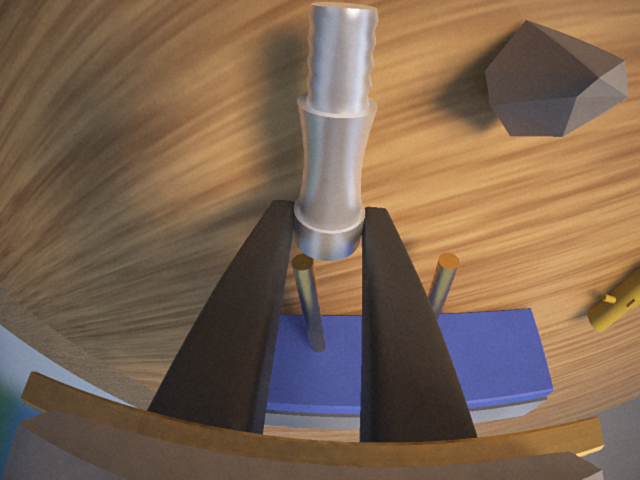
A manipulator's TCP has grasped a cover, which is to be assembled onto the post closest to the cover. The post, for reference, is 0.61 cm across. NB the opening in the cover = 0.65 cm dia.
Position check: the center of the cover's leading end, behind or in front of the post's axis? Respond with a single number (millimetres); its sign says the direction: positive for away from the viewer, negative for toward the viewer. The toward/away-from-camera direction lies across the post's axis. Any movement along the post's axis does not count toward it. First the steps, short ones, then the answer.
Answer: Leading end at [327, 236], post at [302, 261]
Gap along the axis ≈ 11.4 mm
Pushed straight on, it lands at [329, 266]
Its miss has a component of 8.2 px toward the viewer
Scale that way ≈ 2.83 px/mm
Offset = 8.2 / 2.83 = 2.9 mm
=> -2.9

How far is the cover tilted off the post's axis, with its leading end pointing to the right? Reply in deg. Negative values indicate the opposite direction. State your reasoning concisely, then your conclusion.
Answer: Leading end at [327, 236]
50 mm back along its center line: [343, 17]
If it were straight, that would be at [307, 17]
The difference has a component of 35.7 px to the right
At about 6.23 px/mm, that's 35.7 / 6.23 = 5.7 mm
Its tail end leans asin(5.7 / 50) = 7° that way, so its leading end points to the left
=> -7
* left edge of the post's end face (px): [291, 263]
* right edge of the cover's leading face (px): [359, 235]
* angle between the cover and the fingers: 90°
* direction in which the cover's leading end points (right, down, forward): [-0.04, 0.70, 0.71]
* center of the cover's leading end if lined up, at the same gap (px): [297, 232]
